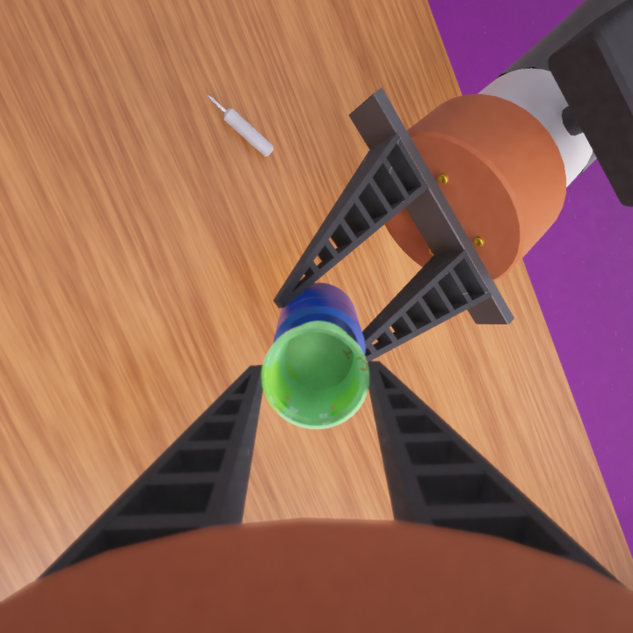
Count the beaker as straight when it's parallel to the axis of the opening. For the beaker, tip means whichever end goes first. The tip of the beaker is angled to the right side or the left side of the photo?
It is angled to the right side.

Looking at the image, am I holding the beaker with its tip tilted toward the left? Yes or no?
No

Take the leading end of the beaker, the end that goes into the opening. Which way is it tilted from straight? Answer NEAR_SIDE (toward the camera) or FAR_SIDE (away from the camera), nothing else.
FAR_SIDE

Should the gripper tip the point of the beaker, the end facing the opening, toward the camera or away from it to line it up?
Toward the camera
